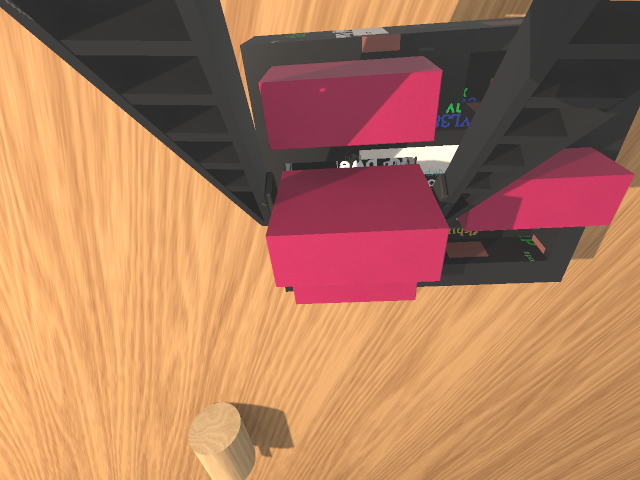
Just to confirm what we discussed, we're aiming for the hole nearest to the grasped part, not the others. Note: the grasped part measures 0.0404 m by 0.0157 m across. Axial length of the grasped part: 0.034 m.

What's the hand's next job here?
It's lined up and straight, so slide it straight in.

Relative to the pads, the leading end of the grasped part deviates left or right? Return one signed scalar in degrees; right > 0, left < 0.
0

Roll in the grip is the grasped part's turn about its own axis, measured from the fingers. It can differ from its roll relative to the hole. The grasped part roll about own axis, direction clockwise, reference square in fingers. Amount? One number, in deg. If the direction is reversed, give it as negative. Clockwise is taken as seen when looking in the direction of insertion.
-4

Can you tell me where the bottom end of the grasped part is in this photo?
[350, 190]

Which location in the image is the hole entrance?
[350, 184]

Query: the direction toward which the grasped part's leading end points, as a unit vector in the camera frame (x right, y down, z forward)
[0.01, -0.60, 0.80]

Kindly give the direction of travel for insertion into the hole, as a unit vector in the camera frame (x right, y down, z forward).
[0.01, -0.59, 0.81]

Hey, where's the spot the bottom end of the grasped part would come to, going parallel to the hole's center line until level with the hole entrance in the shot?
[350, 184]
